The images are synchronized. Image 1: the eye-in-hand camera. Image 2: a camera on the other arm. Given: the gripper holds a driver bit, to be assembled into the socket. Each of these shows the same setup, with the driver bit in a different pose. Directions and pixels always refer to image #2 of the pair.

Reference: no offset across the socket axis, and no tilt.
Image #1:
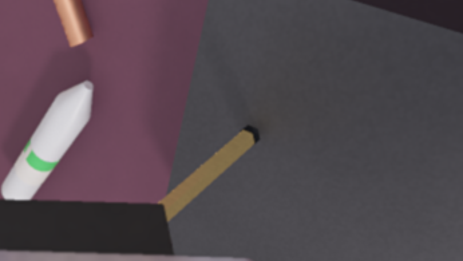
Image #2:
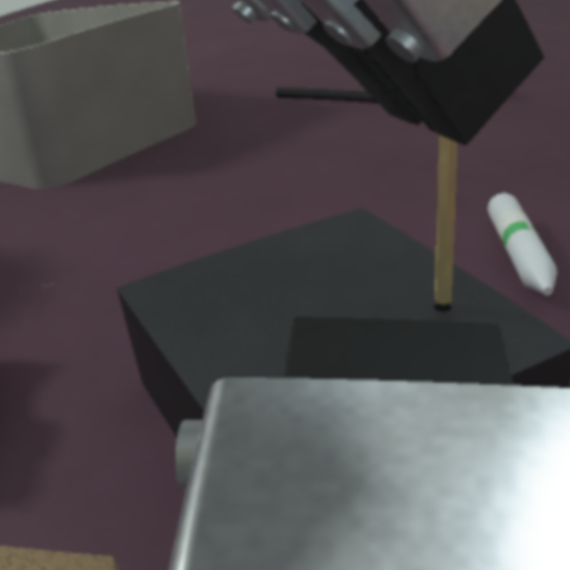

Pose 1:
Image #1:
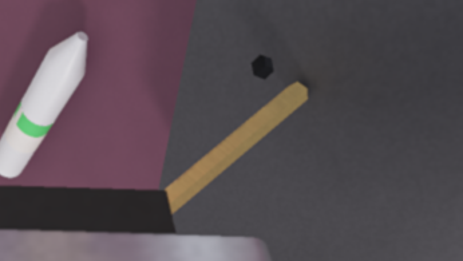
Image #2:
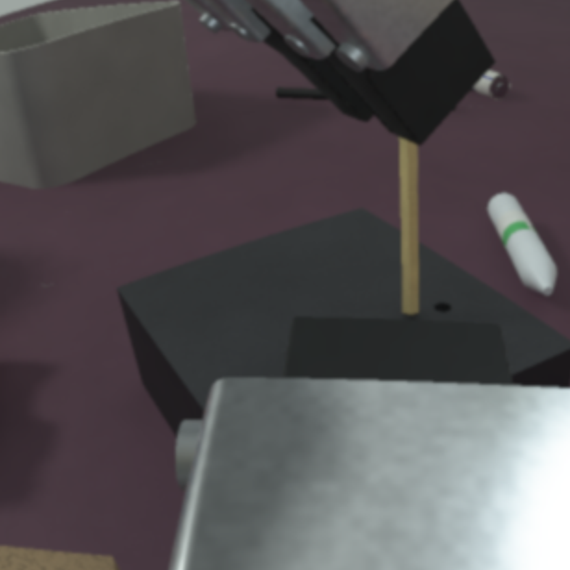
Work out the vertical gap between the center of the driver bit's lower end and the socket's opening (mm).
1 mm
